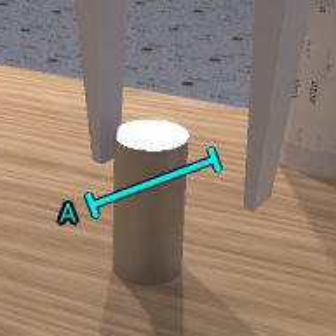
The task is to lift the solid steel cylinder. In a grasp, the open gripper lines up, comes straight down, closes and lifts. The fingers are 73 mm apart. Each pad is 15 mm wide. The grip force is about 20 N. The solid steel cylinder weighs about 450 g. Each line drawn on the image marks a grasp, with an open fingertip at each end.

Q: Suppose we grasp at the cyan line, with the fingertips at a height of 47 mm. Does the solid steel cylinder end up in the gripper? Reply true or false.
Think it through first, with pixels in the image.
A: Open fingertips: (92, 205) and (214, 159)
Way in: clear.
The fingers overlap it by 21 mm from their tips.
Width at the pads: 32 mm
Once gripped, the pads press on it head-on.
Weight: about 450 g
Center of mass: (148, 202), 5 mm horizontally from the middle of where it's gripped
The pads can hold that.
Answer: true
